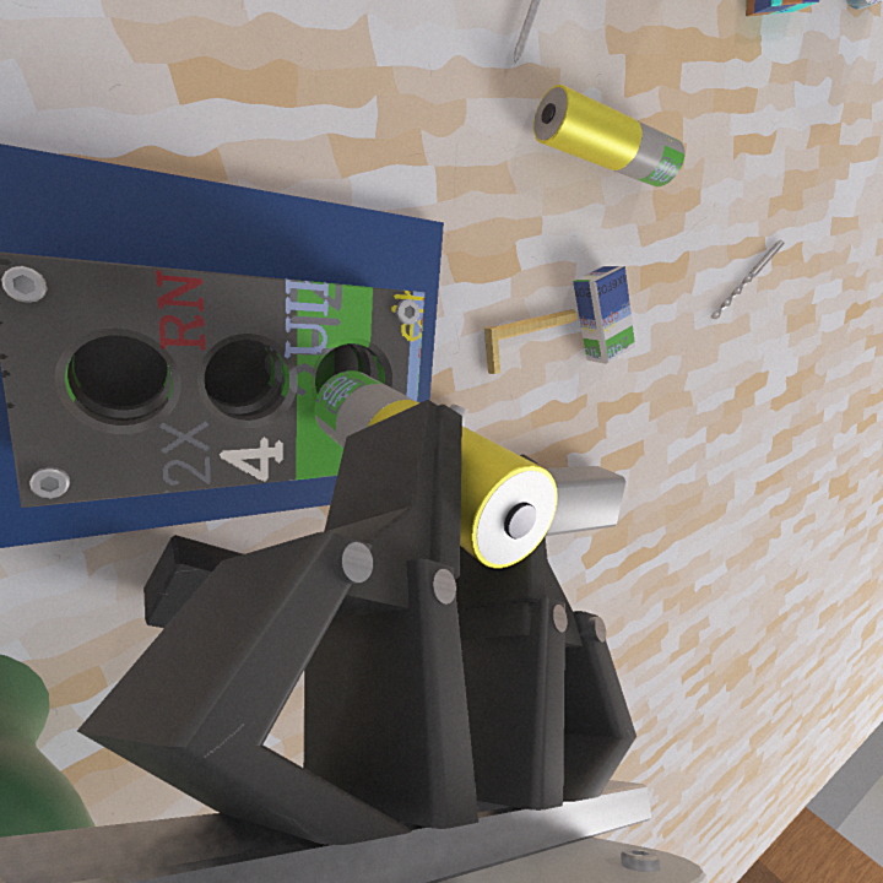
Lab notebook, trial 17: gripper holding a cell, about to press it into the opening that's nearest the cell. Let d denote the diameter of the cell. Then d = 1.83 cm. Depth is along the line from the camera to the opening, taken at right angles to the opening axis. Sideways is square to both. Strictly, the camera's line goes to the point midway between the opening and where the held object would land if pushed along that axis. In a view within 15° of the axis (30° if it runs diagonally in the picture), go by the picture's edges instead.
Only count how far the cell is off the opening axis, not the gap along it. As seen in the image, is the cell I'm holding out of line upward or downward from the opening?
downward

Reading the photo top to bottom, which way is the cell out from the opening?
Toward the bottom

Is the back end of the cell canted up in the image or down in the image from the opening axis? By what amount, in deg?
down, 2°

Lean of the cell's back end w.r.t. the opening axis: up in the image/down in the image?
down

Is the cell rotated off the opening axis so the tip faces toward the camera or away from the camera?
toward

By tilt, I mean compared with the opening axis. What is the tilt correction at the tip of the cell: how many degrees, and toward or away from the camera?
6° away from the camera

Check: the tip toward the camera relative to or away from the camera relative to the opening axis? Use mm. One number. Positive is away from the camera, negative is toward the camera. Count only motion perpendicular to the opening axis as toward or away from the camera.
-0.5

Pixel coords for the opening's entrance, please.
(353, 381)

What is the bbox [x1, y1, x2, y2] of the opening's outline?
[317, 344, 387, 417]

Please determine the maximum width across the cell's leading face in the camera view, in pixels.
71 px

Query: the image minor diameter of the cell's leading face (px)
62 px

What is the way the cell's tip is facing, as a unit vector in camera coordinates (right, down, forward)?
[-0.56, -0.34, 0.76]

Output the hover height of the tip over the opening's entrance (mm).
5.4 mm

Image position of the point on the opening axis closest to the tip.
(360, 385)

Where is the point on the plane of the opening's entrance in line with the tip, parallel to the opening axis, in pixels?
(341, 401)
